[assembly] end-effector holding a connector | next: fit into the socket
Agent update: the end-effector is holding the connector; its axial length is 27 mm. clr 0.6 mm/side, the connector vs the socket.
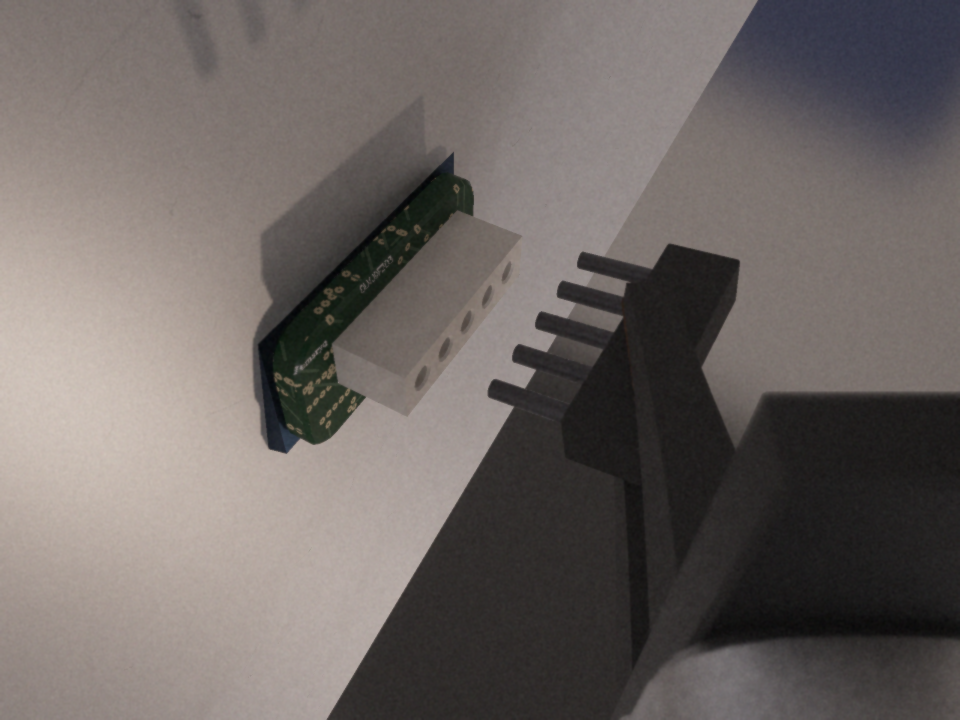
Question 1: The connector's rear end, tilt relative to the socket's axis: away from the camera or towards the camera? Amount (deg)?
8 degrees towards
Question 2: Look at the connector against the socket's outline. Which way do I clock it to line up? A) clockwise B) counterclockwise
A
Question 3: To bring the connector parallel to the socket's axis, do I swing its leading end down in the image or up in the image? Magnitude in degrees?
6 degrees up
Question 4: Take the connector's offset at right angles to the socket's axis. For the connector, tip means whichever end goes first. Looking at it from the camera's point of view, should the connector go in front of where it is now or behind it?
behind
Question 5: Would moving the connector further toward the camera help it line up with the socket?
No
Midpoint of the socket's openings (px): (467, 321)
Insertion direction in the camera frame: [-0.87, -0.39, 0.30]
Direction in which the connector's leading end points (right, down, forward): [-0.86, -0.29, 0.43]
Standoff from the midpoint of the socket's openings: 16.6 mm
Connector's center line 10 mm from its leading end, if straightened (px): (594, 343)
